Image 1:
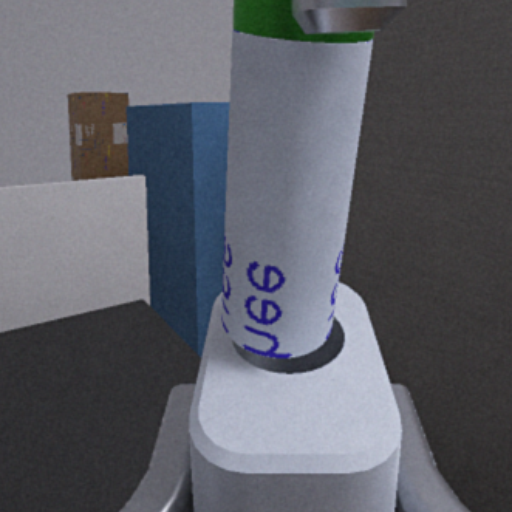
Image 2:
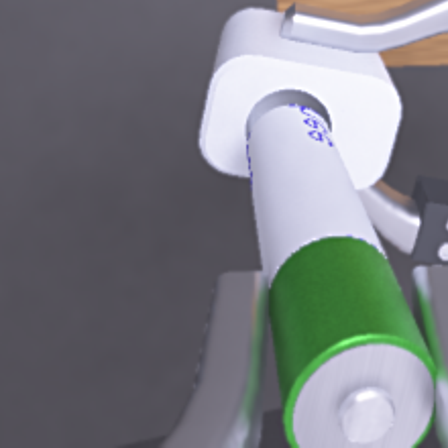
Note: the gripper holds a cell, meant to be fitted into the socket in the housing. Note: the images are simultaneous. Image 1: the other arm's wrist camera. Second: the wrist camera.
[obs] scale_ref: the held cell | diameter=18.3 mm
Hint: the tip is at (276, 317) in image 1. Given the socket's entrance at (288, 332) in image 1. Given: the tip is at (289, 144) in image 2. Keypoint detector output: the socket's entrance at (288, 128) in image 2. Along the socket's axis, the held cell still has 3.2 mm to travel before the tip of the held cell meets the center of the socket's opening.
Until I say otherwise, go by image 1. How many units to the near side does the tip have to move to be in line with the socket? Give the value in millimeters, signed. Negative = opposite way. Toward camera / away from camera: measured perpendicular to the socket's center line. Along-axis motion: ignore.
-0.4
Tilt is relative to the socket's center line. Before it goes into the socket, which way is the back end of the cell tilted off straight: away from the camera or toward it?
The back end is tilted 5° toward the camera.
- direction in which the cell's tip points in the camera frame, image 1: [-0.07, 0.93, 0.35]
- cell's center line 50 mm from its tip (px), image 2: (337, 313)
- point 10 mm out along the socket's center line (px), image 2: (290, 152)
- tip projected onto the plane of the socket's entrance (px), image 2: (288, 137)
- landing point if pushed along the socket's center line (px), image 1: (276, 334)
